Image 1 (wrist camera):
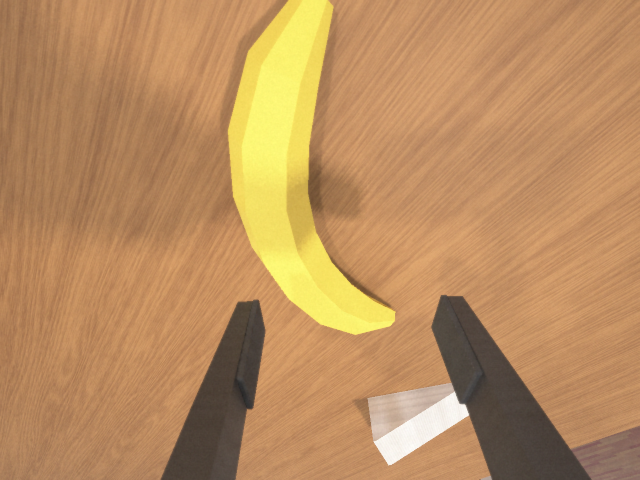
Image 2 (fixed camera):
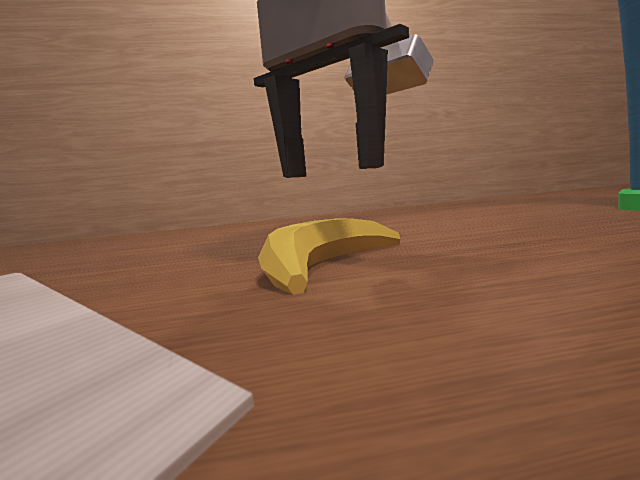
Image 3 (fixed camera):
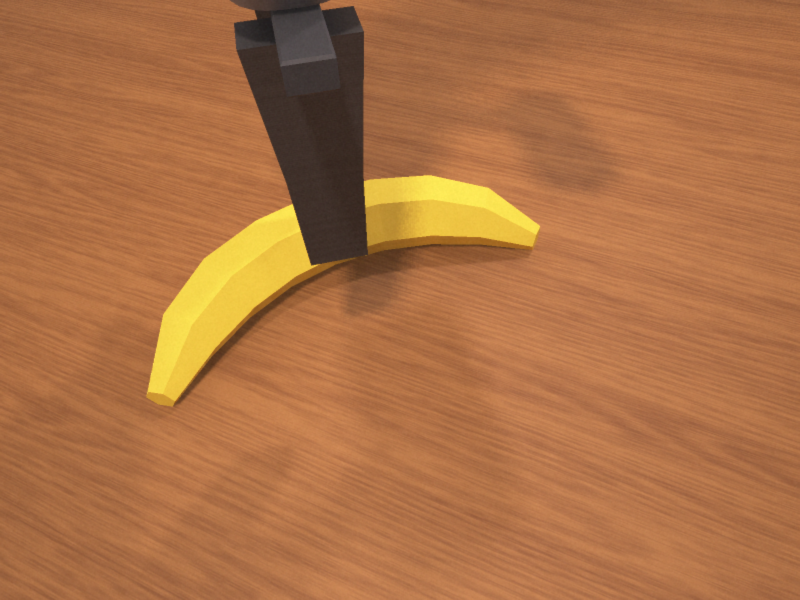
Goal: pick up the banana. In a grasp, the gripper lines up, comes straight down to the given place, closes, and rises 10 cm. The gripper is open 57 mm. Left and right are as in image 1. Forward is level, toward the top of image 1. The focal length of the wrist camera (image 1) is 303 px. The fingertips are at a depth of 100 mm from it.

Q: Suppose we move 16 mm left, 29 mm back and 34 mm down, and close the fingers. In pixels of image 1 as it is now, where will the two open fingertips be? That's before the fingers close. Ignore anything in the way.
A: (245, 298) and (364, 295)

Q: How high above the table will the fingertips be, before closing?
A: 25 mm

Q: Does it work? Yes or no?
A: No

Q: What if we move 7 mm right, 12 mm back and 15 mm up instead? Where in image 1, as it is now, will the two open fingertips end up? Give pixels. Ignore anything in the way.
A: (282, 378) and (465, 374)

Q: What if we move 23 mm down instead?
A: (271, 268) and (416, 264)

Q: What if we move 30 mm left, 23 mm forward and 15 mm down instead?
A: (168, 232) and (343, 227)

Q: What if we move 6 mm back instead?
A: (264, 327) and (431, 323)

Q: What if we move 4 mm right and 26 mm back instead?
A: (280, 359) and (429, 356)

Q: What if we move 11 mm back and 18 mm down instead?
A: (272, 297) and (415, 293)

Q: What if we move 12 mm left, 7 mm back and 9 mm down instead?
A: (236, 308) and (392, 304)
